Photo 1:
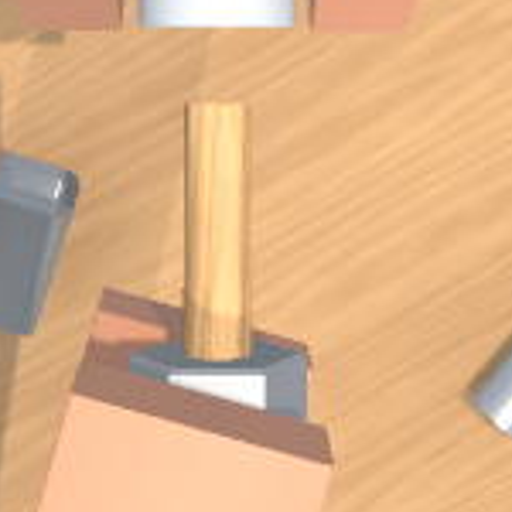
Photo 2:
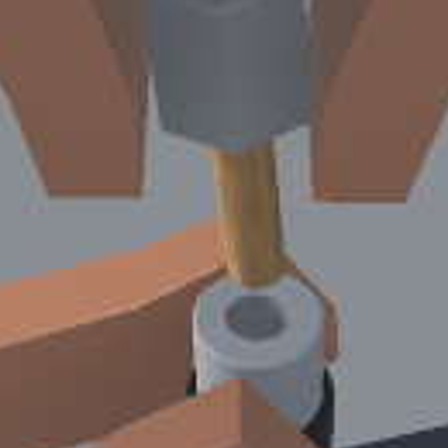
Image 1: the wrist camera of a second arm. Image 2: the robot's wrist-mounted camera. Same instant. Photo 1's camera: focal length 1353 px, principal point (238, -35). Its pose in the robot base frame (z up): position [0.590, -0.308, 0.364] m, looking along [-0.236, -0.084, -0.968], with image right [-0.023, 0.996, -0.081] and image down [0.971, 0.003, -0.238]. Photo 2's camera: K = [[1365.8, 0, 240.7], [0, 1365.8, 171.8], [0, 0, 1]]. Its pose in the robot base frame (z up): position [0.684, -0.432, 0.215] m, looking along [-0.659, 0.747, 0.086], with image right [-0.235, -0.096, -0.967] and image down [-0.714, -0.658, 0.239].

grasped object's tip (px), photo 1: (218, 104)
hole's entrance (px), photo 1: (216, 26)
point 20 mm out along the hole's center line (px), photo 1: (215, 225)
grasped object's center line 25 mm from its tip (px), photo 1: (217, 358)
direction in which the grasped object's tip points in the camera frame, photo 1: [0.00, -1.00, 0.09]
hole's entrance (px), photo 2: (258, 315)
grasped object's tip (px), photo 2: (256, 267)
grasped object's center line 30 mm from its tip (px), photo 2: (232, 60)
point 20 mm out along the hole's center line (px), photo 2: (254, 191)
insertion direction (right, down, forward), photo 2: [0.03, 0.75, 0.66]
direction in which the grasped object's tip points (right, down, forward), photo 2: [0.09, 0.75, 0.66]
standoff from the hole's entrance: 7.9 mm
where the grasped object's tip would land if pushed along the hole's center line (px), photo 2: (258, 313)
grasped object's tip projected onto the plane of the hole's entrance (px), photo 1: (218, 26)

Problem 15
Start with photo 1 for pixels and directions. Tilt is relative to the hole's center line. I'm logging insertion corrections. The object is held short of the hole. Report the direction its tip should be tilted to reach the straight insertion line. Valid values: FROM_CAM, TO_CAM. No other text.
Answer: TO_CAM

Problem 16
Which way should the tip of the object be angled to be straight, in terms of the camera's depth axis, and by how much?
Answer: Toward the camera, 4°

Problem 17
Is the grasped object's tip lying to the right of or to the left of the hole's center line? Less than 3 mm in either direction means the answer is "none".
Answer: none
